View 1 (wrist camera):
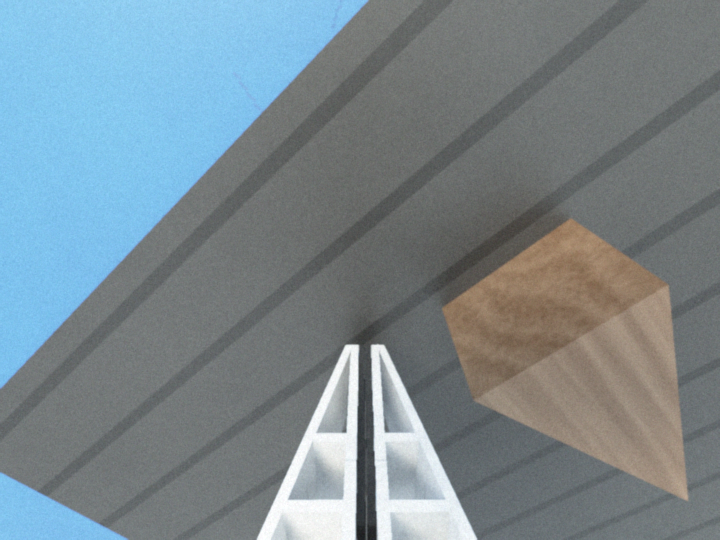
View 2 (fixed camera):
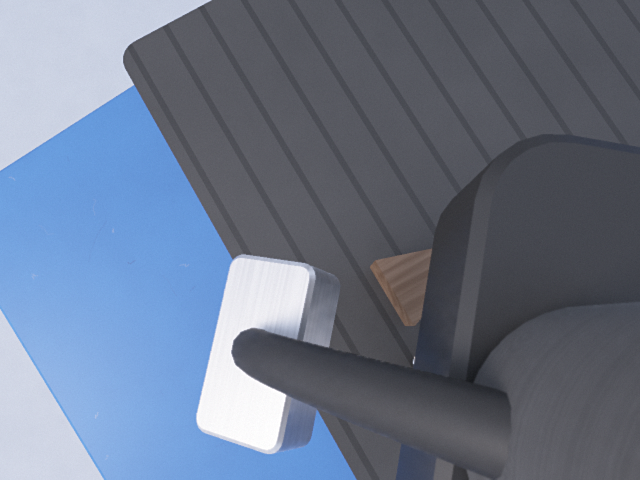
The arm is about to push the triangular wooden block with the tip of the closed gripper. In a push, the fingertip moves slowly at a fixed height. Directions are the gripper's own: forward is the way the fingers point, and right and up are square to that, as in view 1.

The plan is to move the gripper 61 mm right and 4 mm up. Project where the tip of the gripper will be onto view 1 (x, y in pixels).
[616, 352]

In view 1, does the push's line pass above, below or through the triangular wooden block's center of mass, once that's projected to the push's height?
Below it

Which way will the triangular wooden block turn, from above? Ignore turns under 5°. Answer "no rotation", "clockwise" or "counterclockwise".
counterclockwise
